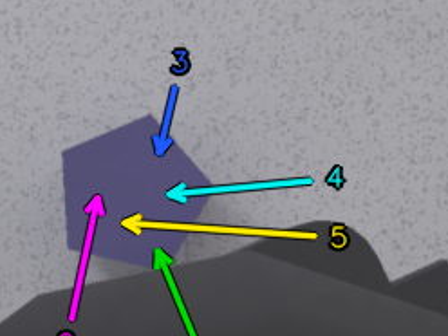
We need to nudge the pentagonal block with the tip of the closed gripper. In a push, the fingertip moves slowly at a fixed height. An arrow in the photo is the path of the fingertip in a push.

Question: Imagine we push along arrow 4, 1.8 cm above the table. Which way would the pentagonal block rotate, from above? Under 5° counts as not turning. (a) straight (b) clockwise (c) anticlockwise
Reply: a
